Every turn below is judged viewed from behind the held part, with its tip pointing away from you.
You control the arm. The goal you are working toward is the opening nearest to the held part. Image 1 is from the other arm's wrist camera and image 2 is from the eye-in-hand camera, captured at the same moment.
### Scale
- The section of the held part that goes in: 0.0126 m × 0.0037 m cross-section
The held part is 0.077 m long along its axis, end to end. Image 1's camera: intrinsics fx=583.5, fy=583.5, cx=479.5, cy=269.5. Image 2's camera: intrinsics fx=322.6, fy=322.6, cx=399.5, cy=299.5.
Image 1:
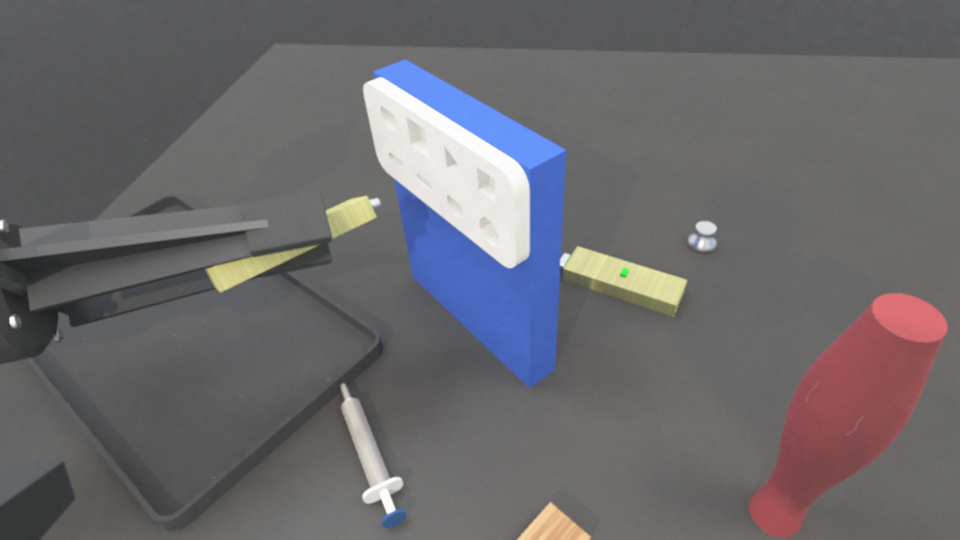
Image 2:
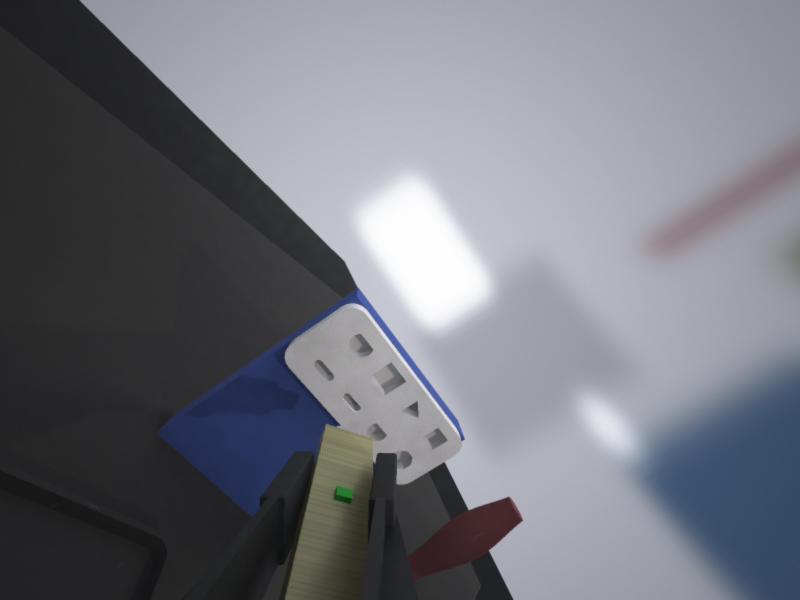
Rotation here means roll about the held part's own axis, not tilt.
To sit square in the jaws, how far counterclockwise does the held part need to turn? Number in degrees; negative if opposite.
+22

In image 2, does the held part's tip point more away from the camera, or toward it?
away
